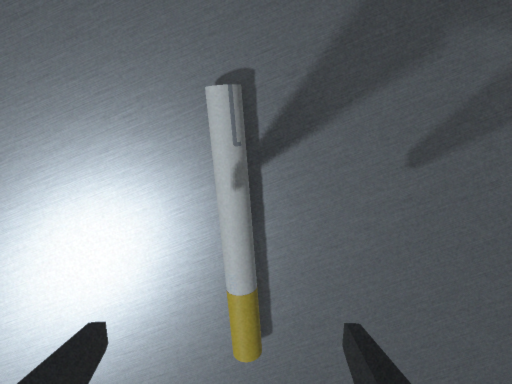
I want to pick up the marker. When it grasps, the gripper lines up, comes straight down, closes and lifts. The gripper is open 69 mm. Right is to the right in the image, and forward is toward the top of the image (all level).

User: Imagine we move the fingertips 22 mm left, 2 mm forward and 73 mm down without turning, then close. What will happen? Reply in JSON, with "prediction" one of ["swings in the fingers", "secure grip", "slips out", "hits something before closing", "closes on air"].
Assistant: {"prediction": "secure grip"}

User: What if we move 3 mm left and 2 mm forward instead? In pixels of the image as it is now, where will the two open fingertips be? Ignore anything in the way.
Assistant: (96, 325) and (334, 326)

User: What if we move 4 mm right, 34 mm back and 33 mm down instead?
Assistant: (161, 348) and (326, 349)
